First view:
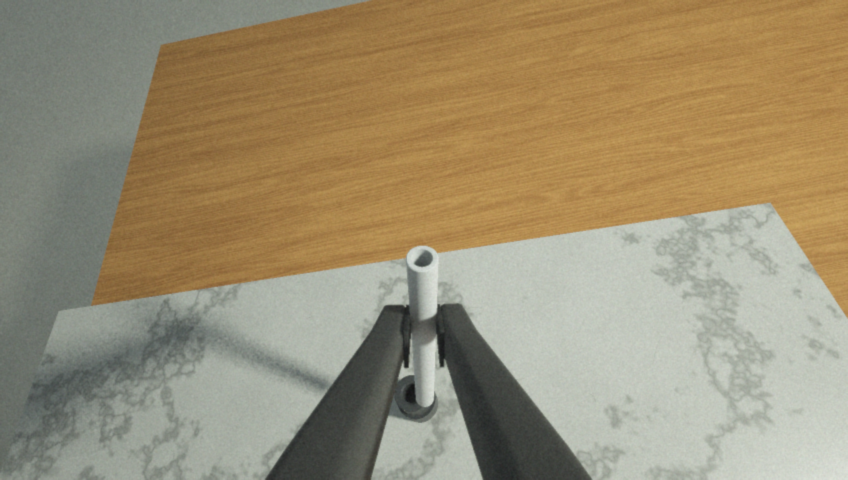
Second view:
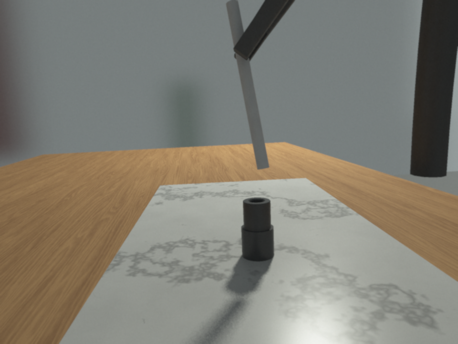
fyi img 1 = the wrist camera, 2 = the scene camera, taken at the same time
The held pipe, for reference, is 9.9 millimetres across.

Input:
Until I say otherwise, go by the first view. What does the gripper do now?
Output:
Tilt the held pipe's tail end 6 deg to the left and 9 deg toward the bottom of the picture, pivoting on its bottom. Shift the held pipe 10.9 mm to the left and 6.4 mm toward the top of the picture. Then push it straight in.
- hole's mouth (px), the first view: (411, 392)
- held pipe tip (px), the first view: (424, 397)
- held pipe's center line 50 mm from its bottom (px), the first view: (424, 363)
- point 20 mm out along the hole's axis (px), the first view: (406, 387)
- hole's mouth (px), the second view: (256, 200)
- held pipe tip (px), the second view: (263, 168)
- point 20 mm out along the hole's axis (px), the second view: (255, 175)
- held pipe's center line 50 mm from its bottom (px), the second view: (251, 107)
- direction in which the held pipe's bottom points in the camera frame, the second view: [0.19, 0.98, 0.06]
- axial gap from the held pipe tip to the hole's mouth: 23.6 mm
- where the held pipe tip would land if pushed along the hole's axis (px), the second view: (264, 197)
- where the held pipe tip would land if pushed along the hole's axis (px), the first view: (429, 403)
